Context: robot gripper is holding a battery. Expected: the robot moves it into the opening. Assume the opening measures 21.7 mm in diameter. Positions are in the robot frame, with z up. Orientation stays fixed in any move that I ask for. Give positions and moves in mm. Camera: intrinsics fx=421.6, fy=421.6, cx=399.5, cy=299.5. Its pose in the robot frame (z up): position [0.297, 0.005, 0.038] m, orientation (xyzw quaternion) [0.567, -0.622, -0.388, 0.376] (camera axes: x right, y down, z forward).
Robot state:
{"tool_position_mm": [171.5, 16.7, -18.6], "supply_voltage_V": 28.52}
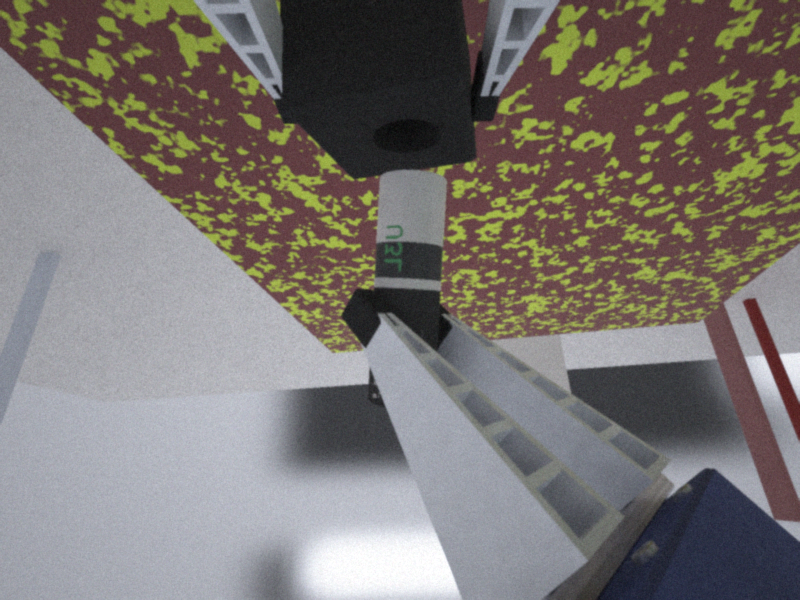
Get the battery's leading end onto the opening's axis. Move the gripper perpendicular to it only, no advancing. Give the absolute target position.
[172.9, 18.0, -18.1]
